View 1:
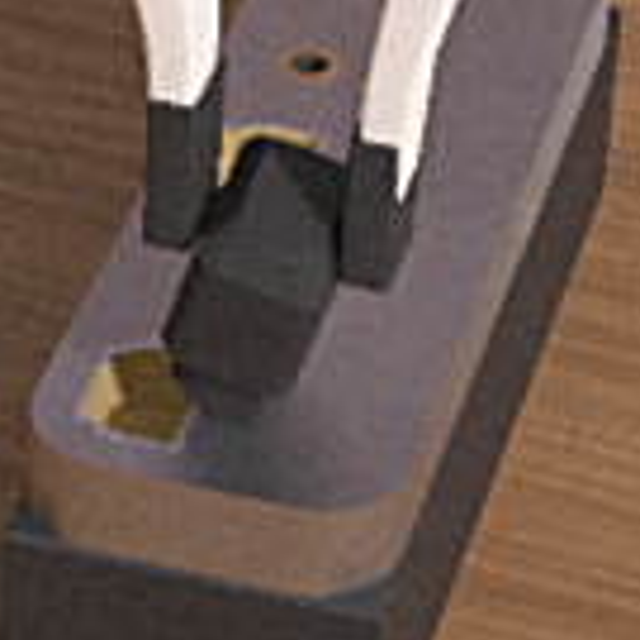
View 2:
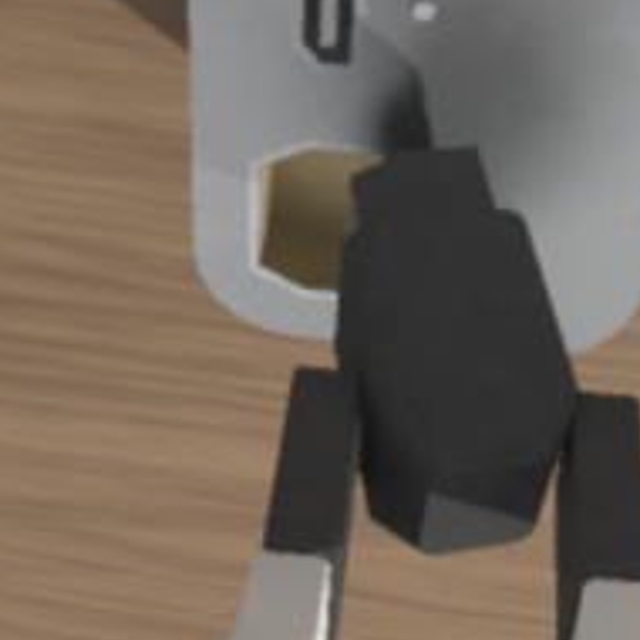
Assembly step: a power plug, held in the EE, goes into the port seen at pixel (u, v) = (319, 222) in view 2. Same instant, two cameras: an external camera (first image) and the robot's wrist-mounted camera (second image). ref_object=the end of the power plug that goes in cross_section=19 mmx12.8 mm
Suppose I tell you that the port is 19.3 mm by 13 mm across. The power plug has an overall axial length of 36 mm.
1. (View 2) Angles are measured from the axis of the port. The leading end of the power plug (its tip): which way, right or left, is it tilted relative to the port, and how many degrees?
Left, 17°
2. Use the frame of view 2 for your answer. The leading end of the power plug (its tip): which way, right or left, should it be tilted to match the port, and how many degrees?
Right, 17°
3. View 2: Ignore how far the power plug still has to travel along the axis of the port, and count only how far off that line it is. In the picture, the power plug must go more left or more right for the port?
More left
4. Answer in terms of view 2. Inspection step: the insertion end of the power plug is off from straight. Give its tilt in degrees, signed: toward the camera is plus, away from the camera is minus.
13°
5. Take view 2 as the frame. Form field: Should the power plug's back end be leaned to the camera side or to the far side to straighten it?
The back end should be leaned 13° to the camera side.
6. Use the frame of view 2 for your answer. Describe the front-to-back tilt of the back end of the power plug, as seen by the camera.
Leaning away from the camera
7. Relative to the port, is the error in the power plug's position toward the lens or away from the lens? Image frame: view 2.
Toward the lens
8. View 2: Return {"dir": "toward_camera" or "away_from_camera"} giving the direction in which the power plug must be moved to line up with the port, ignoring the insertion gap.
{"dir": "away_from_camera"}
